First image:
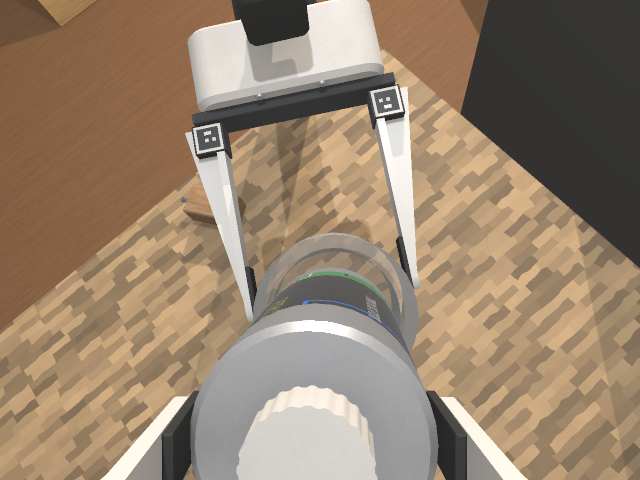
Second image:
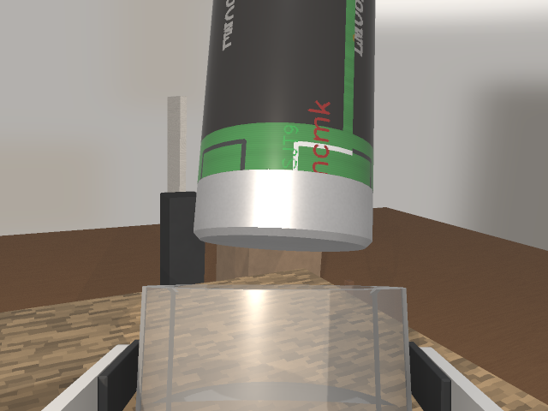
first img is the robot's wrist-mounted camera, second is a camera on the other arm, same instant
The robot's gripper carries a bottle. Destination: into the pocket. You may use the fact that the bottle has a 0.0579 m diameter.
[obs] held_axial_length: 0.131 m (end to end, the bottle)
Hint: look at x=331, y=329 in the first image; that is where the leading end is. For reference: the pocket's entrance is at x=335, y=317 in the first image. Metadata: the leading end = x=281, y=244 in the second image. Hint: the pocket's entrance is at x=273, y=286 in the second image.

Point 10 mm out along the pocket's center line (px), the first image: x=335, y=321
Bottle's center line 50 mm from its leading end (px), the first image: x=325, y=360
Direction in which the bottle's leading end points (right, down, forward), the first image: [0.08, -0.04, 1.00]
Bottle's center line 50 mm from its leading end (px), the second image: x=288, y=101
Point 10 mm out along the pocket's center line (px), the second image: x=273, y=254
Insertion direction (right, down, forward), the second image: [-0.01, 0.98, -0.17]
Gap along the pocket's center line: 13.4 mm
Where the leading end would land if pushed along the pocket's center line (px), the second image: x=281, y=286
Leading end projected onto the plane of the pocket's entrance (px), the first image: x=331, y=323

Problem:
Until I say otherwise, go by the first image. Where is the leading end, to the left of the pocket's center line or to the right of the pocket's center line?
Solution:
Left

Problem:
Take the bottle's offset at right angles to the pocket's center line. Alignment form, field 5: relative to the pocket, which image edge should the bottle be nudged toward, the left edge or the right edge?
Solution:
Right edge

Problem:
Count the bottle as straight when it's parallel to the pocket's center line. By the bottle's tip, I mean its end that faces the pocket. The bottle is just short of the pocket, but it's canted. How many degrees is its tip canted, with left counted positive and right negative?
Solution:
-3°

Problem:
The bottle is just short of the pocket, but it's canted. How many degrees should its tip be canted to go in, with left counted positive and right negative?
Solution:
+3°

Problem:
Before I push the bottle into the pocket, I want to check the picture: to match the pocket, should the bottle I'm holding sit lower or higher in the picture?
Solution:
higher

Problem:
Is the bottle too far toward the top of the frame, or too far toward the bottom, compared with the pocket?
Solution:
Too far toward the bottom

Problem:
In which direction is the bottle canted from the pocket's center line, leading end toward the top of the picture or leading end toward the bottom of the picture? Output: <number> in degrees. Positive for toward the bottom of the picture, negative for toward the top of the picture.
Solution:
-1

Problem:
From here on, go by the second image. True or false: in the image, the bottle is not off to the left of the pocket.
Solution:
True

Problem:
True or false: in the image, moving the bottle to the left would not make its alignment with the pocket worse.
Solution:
True
